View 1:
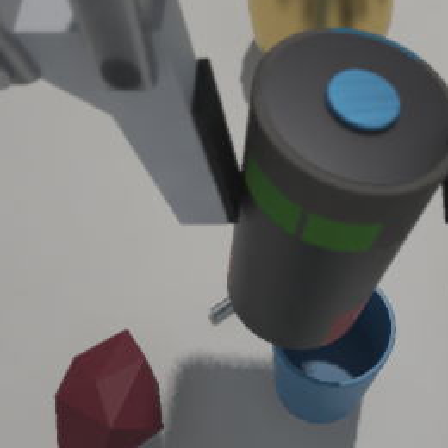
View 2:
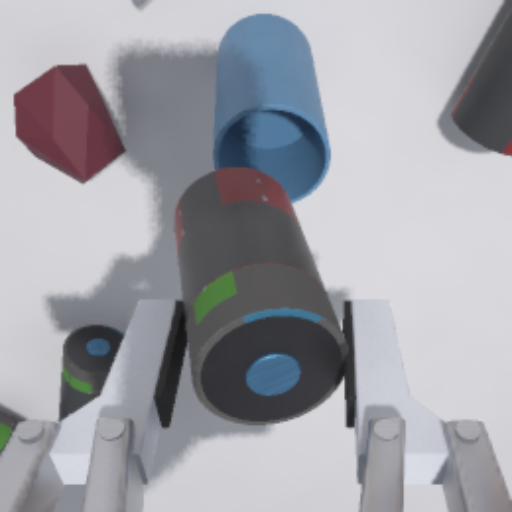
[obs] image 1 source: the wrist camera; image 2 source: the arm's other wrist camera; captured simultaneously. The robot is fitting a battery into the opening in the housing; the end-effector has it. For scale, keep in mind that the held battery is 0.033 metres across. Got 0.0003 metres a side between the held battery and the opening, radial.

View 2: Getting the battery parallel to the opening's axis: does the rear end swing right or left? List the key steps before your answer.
Tip at (234, 220)
50 mm back along its center line: (264, 337)
If it were straight, that would be at (234, 356)
The difference has a component of 30.6 px right
At about 4.53 px/mm, that's 30.6 / 4.53 = 6.8 mm
Its rear end leans asin(6.8 / 50) = 8° that way, so its tip points left
Answer: left
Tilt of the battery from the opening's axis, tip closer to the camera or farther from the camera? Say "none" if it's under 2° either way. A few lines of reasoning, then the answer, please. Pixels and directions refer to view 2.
Tip at (234, 220)
50 mm back along its center line: (264, 337)
If it were straight, that would be at (234, 356)
The difference has a component of 15.3 px closer to the camera
At about 3.02 px/mm, that's 15.3 / 3.02 = 5.1 mm
Its rear end leans asin(5.1 / 50) = 6° that way, so its tip points farther from the camera
Answer: farther
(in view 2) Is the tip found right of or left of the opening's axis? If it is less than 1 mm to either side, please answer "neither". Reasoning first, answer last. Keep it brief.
Tip at (234, 220), opening at (272, 159)
Gap along the axis ≈ 30.0 mm
Pushed straight in, it lands at (234, 161)
Its miss has a component of 37.9 px left
Scale that way ≈ 3.24 px/mm
Offset = 37.9 / 3.24 = 11.7 mm
Answer: left
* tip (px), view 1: (296, 286)
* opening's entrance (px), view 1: (334, 325)
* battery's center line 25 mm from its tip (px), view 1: (316, 231)
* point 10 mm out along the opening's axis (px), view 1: (337, 313)
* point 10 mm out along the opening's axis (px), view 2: (273, 177)
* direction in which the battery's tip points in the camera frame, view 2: [-0.23, -0.61, 0.76]
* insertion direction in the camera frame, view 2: [-0.09, -0.70, 0.71]
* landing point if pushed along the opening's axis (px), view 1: (294, 324)
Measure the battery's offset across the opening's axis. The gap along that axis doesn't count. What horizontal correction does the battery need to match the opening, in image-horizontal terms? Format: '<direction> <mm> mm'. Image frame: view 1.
right 11.6 mm
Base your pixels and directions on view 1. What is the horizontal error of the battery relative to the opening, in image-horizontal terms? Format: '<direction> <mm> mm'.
left 11.6 mm
